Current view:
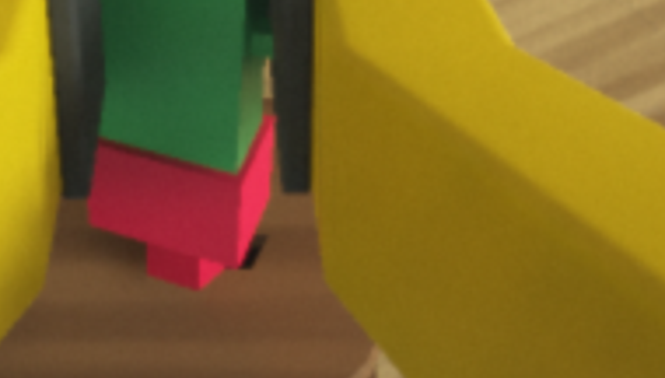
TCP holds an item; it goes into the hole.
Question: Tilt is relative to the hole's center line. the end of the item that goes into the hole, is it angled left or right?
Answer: left
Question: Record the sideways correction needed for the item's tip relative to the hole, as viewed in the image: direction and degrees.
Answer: Right, 2°
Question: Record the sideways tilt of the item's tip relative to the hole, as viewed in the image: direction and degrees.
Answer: Left, 2°
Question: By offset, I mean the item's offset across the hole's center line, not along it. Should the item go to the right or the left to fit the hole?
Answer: It should go to the right.
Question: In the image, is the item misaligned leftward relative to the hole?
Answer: Yes
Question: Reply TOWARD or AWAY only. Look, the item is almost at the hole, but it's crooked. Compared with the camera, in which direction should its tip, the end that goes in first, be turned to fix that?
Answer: TOWARD
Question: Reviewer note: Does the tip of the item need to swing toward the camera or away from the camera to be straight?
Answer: The tip needs to swing 2° toward the camera.
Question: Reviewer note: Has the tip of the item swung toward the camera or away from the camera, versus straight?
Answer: The tip has swung 2° away from the camera.
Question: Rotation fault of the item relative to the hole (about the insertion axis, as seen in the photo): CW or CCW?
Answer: CW
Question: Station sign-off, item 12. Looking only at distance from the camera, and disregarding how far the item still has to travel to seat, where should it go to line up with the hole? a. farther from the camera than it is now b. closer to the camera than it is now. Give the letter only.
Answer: a
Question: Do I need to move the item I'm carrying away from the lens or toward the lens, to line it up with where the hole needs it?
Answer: I need to move it away from the lens.
